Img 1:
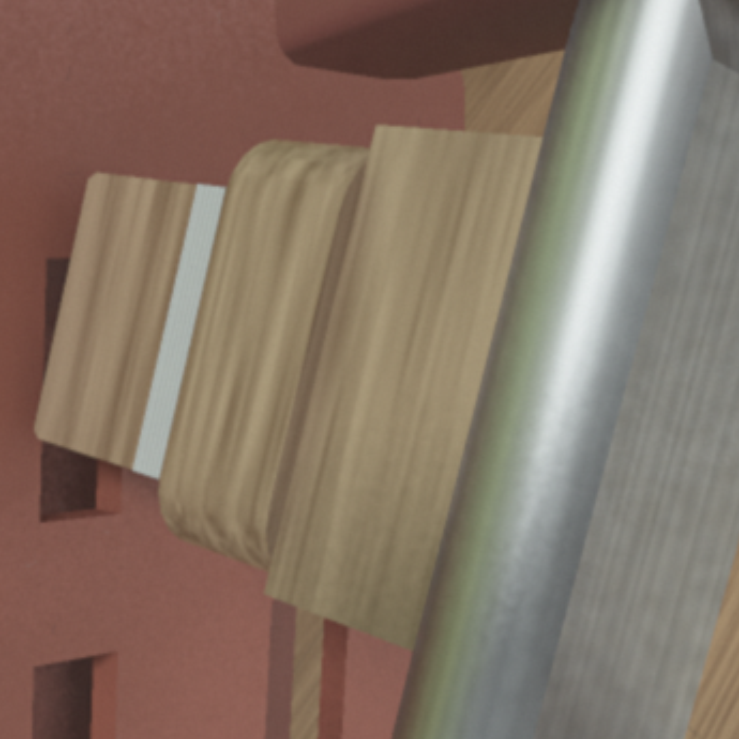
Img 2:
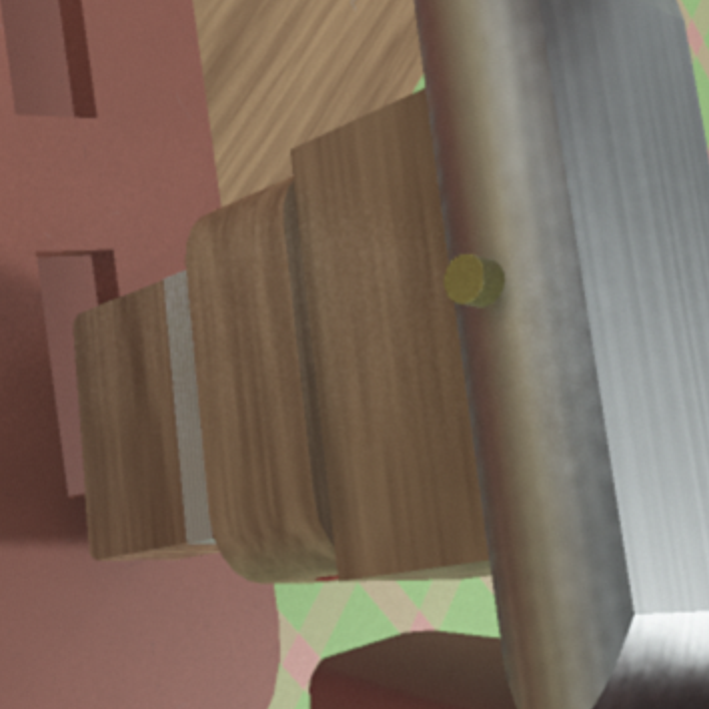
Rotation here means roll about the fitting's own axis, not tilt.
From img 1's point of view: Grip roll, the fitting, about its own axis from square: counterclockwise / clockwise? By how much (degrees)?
clockwise, 9.3°

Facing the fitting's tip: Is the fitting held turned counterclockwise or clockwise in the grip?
counterclockwise

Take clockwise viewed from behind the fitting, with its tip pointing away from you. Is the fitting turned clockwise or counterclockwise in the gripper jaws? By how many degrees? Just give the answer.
clockwise, 9.3°
